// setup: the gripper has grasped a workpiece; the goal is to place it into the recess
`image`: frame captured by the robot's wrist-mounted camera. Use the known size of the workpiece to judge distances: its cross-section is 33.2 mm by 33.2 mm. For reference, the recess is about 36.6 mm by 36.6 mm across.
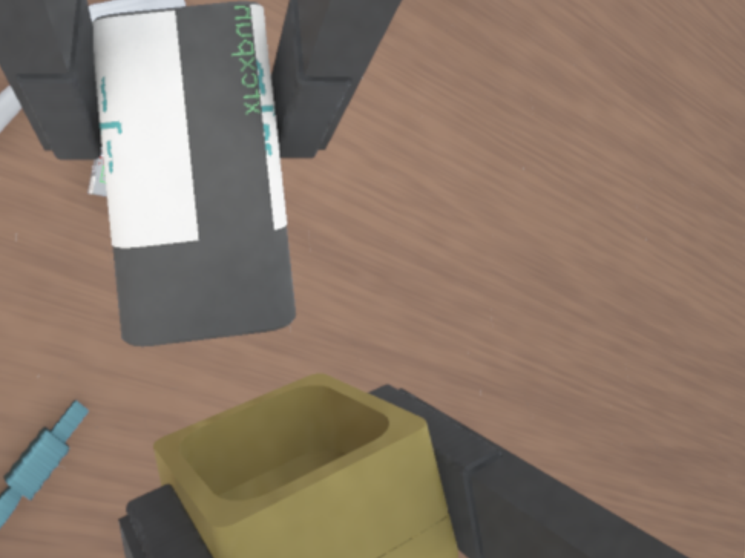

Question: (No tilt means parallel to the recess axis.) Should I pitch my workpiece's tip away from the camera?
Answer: No.
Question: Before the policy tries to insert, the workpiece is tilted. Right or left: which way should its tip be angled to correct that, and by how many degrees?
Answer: Right, 7 degrees
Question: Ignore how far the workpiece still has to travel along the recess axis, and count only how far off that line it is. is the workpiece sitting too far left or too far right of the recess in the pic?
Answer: too far left
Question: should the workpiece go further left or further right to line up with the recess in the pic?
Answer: further right
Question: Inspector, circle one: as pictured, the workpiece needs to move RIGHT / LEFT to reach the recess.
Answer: Right
